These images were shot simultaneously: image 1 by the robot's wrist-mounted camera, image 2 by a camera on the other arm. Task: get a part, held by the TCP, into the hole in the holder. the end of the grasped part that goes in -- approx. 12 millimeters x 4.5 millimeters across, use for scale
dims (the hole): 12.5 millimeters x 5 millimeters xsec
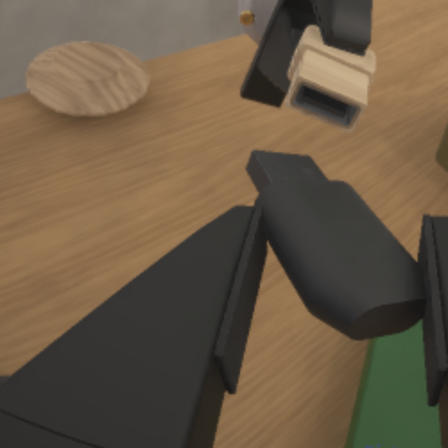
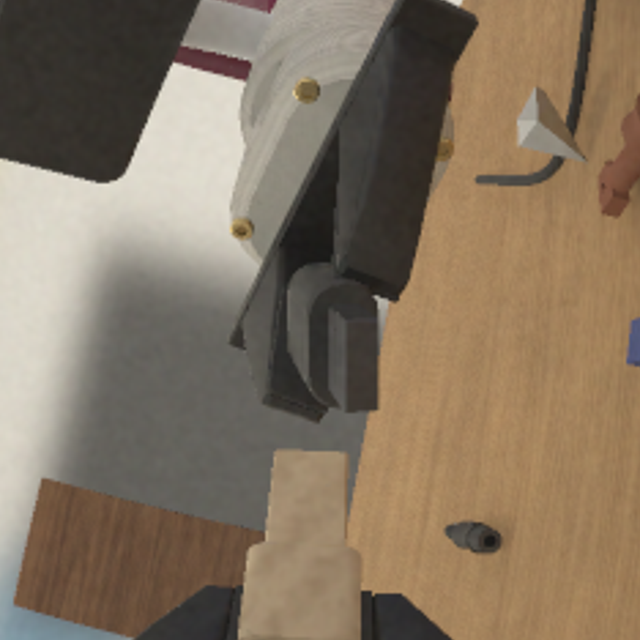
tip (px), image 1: (278, 162)
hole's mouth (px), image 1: (325, 105)
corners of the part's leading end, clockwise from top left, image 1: (251, 148), (310, 154), (302, 174), (244, 169)
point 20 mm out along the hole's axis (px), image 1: (314, 164)
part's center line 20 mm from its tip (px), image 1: (325, 232)
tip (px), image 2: (361, 366)
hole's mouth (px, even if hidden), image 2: (311, 495)
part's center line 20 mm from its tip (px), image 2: (333, 334)
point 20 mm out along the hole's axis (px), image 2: (319, 377)
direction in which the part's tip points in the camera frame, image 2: [0.19, 0.08, -0.98]
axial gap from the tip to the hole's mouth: 16.4 mm
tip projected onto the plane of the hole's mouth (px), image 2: (361, 466)
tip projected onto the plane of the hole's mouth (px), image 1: (291, 115)
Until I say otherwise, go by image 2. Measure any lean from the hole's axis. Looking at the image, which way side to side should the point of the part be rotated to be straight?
Left
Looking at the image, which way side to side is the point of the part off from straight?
Right
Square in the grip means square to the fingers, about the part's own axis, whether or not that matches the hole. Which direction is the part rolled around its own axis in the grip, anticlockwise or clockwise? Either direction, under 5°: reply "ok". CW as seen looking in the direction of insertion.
clockwise
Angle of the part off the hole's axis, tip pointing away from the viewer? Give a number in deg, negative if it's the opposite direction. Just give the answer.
-28
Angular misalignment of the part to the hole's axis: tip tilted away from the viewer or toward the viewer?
toward
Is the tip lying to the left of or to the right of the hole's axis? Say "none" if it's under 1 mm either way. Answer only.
right
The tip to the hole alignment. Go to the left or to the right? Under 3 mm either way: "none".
left
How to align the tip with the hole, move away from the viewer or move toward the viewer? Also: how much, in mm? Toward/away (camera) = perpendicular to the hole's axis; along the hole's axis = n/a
5.4 mm away
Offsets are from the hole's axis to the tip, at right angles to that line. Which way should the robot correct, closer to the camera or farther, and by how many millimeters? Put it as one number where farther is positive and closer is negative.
+5.4 mm
